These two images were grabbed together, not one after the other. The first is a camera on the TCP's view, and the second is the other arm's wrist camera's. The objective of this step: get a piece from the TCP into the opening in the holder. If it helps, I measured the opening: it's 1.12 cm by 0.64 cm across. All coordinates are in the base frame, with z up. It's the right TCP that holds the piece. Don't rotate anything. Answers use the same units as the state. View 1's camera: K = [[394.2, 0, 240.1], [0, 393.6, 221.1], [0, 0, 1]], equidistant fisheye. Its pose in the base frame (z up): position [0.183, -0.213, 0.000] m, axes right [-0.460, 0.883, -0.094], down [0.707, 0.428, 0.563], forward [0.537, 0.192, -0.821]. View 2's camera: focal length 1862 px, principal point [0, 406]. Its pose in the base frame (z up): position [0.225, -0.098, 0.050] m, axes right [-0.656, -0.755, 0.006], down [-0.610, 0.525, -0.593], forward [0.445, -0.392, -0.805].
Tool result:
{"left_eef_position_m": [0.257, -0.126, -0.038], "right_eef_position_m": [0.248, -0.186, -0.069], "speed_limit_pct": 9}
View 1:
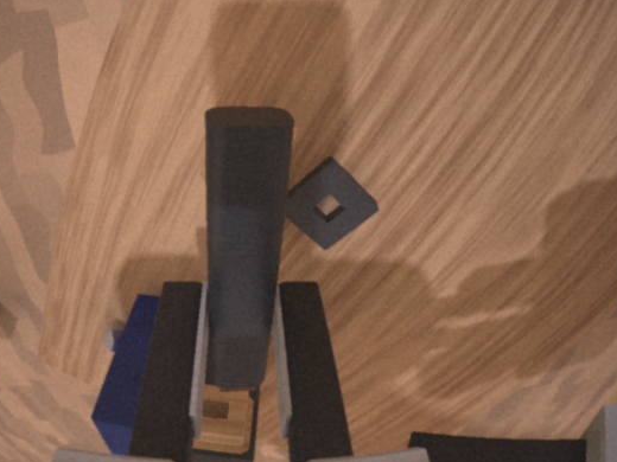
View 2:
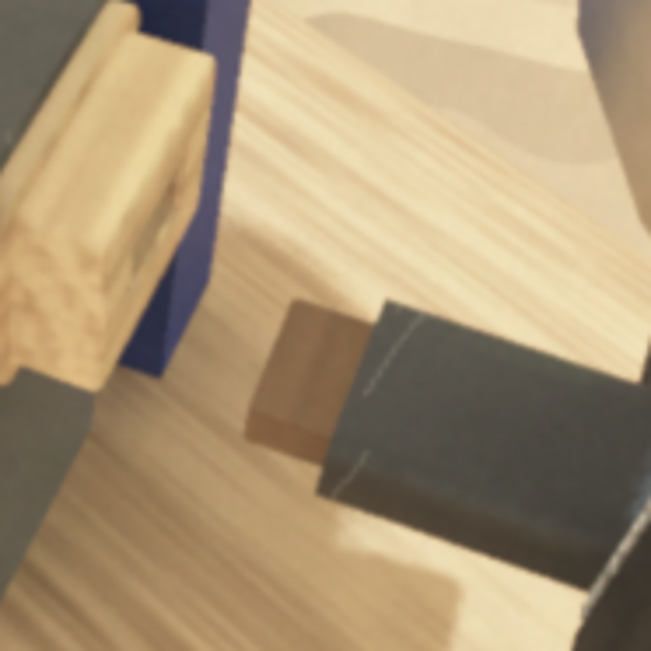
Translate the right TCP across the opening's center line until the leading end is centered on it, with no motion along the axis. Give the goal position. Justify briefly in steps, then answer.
Now at [0.248, -0.186, -0.069]
Move by [0.003, -0.007, 0.003]
x: 0.248 + 0.003 = 0.251
y: -0.186 - 0.007 = -0.193
z: -0.069 + 0.003 = -0.066
Answer: [0.251, -0.193, -0.066]
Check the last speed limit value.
9%
